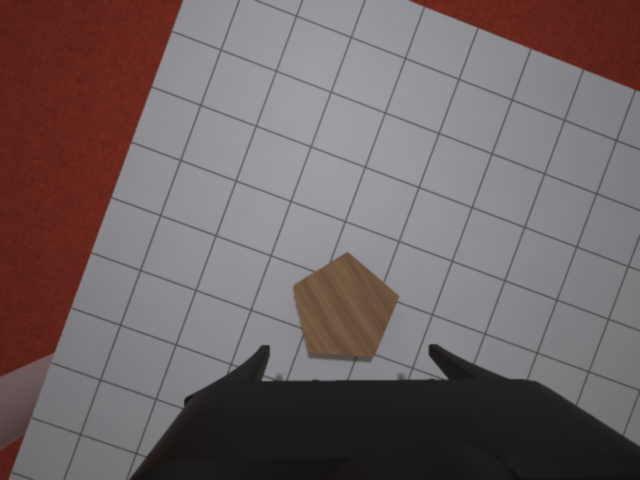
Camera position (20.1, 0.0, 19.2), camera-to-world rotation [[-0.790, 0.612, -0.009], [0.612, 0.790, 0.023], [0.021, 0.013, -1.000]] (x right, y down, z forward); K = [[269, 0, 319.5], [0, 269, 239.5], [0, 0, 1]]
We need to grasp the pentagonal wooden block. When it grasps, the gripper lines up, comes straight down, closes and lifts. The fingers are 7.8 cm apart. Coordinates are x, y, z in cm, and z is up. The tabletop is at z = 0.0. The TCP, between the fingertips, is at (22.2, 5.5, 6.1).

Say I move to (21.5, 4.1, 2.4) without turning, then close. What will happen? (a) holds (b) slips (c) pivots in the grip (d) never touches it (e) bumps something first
d
